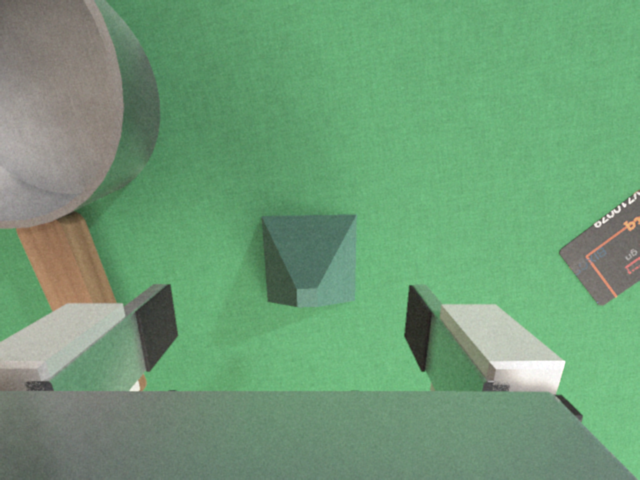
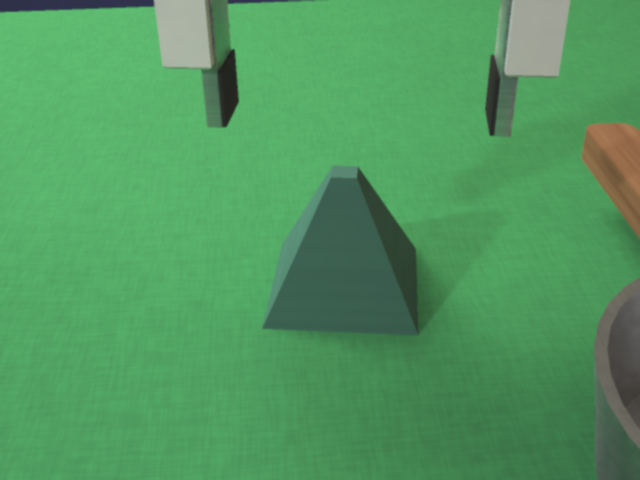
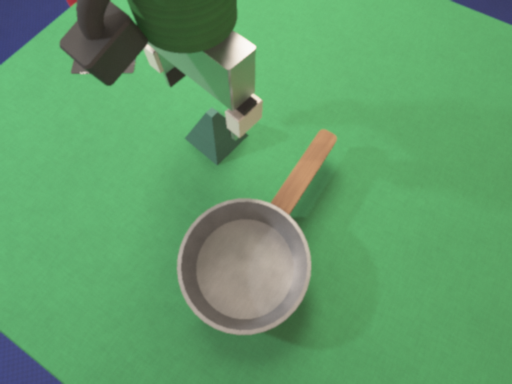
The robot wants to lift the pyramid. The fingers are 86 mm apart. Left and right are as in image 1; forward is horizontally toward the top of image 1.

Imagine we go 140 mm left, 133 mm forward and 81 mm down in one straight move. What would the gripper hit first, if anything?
The pan
